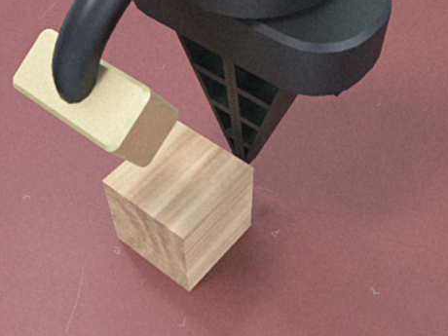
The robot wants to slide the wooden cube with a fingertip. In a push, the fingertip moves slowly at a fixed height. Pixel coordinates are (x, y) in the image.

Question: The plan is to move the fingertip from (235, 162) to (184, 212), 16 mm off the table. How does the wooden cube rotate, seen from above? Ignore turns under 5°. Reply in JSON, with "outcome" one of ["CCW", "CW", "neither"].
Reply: {"outcome": "neither"}
